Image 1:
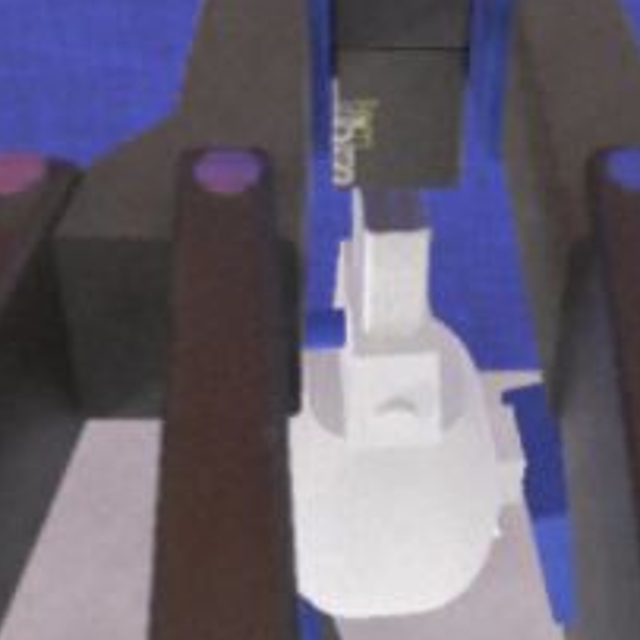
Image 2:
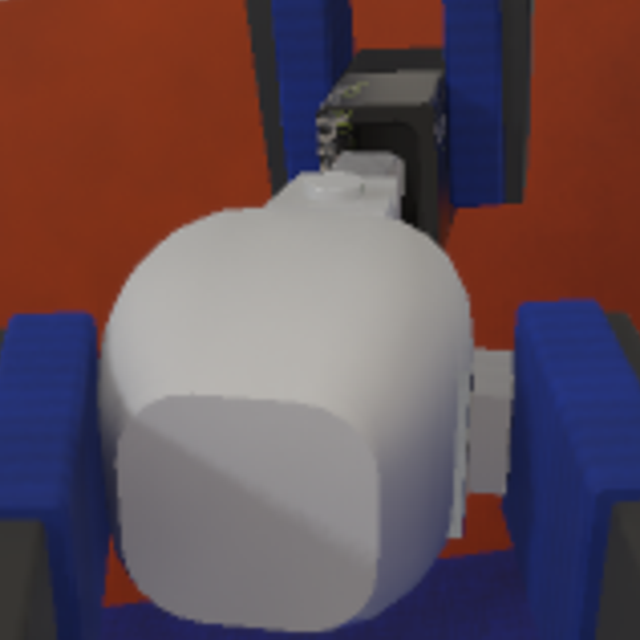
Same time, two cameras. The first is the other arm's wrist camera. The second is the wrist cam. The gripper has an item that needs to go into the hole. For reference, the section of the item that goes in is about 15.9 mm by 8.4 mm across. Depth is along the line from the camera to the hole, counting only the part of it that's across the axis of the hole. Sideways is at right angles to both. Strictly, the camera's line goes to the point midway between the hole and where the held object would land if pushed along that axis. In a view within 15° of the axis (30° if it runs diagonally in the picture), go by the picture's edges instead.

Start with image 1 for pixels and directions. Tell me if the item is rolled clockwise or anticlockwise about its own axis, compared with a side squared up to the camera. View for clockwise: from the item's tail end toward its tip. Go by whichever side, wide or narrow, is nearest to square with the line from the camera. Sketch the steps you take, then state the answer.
Across its tip, its midline runs from (359, 192) to (421, 189)
Square to the camera, that would run from (359, 190) to (421, 192)
So it's rolled about 8° clockwise
Answer: Clockwise
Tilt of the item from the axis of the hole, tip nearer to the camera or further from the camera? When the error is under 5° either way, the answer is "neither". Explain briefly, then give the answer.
Tip at (390, 191)
50 mm back along its center line: (381, 444)
If it were straight, that would be at (383, 455)
The difference has a component of 10.6 px further from the camera
At about 5.6 px/mm, that's 10.6 / 5.6 = 1.9 mm
Its tail end leans asin(1.9 / 50) = 2° that way, so its tip points nearer to the camera
Answer: neither
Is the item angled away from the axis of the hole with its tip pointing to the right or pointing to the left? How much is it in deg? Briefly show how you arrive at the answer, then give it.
Tip at (390, 191)
50 mm back along its center line: (381, 444)
If it were straight, that would be at (383, 455)
The difference has a component of 2.0 px to the left
At about 6.69 px/mm, that's 2.0 / 6.69 = 0.3 mm
Its tail end leans asin(0.3 / 50) = 0° that way
Answer: 0°
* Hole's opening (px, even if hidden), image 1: (392, 131)
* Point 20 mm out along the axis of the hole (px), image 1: (389, 253)
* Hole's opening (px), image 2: (378, 193)
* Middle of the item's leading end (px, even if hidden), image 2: (368, 213)
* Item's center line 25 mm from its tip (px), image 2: (338, 288)
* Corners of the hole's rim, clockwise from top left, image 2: (339, 129), (412, 127), (417, 255), (346, 256)
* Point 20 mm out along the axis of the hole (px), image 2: (357, 241)
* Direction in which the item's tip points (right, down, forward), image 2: [0.17, -0.49, 0.86]
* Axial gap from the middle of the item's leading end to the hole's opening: 9.3 mm
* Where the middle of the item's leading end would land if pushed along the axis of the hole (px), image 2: (378, 191)
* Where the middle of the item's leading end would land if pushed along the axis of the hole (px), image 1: (392, 132)
